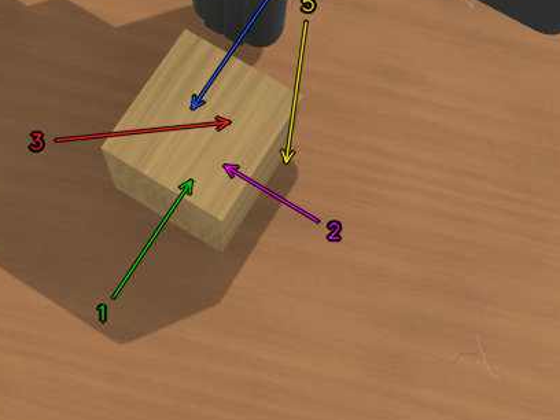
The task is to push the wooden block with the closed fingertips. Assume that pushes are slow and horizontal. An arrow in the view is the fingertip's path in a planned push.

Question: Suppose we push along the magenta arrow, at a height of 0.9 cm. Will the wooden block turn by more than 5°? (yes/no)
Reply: no
